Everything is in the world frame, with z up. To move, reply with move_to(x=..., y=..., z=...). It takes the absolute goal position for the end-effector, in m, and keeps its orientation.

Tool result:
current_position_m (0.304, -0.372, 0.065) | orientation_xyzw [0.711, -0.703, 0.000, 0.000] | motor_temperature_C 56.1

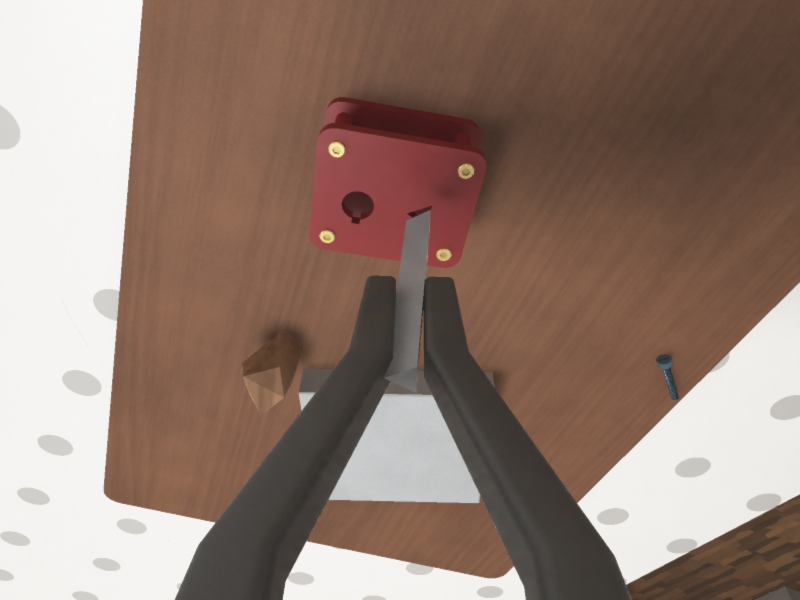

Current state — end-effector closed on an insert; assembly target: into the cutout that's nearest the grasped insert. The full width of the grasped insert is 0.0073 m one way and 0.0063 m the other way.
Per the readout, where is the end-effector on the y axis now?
-0.372
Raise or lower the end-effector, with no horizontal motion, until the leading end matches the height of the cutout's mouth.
move_to(x=0.304, y=-0.372, z=0.051)
